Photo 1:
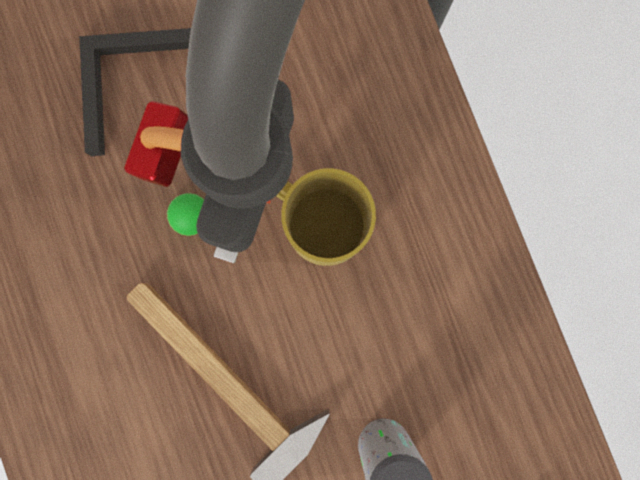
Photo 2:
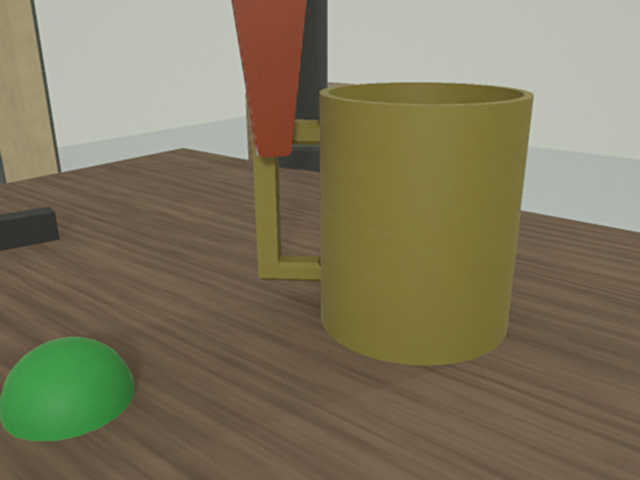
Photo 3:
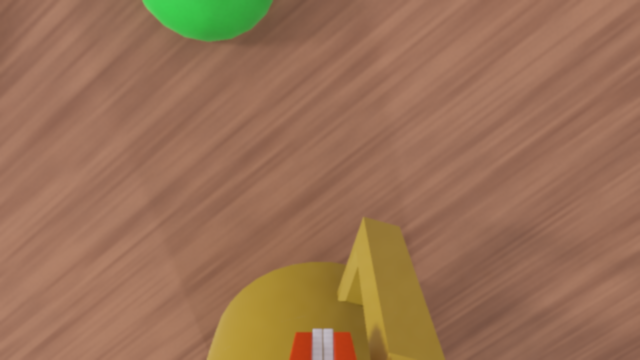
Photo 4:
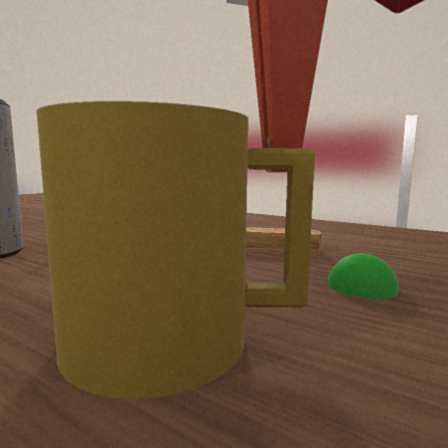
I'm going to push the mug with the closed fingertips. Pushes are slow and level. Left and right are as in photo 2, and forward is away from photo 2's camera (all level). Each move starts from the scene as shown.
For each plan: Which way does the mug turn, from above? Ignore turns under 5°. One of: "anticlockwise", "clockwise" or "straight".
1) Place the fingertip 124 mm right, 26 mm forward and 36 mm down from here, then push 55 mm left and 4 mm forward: anticlockwise
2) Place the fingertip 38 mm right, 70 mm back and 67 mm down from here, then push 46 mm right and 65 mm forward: anticlockwise
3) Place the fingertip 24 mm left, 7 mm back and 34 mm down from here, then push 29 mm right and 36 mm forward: clockwise
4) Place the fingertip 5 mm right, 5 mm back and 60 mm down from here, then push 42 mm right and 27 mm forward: clockwise
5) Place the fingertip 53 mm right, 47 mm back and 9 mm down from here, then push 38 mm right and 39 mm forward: anticlockwise
